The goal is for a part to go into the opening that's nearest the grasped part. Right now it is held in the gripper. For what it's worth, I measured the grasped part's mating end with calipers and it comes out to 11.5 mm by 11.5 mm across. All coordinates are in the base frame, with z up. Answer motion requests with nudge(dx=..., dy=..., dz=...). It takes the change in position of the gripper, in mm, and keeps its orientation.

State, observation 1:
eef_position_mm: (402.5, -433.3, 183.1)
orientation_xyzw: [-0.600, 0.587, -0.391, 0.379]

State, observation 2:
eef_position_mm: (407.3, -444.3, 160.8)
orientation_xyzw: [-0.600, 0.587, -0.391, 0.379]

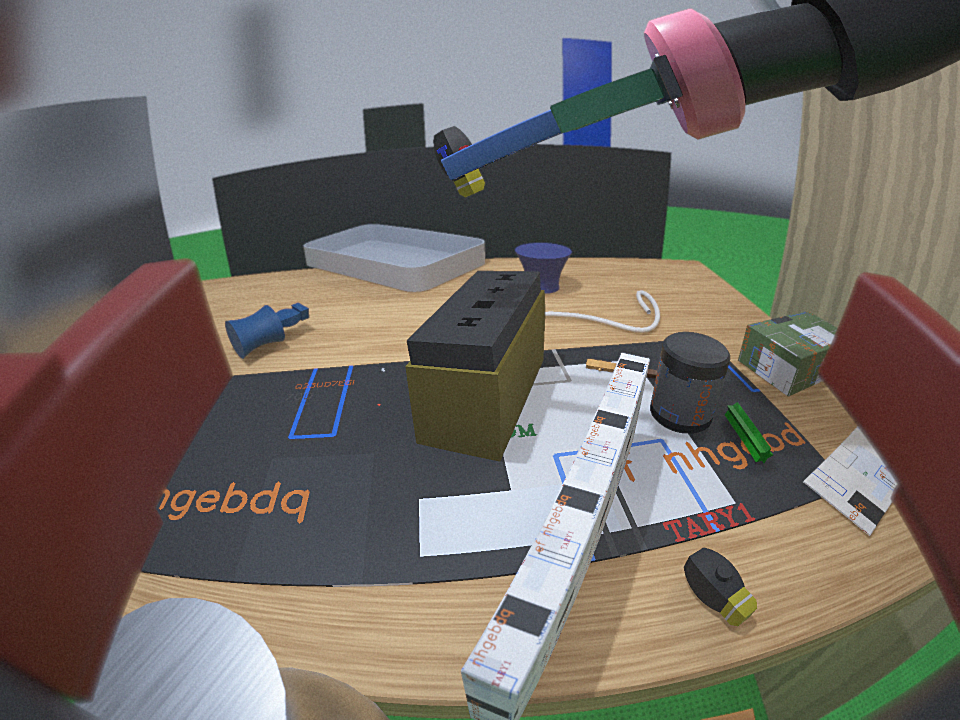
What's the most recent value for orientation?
[-0.600, 0.587, -0.391, 0.379]
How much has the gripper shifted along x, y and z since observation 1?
(4.8, -11.0, -22.3)
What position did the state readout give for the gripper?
(407.3, -444.3, 160.8)
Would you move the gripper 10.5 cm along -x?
nudge(dx=-105.0, dy=0.0, dz=0.0)
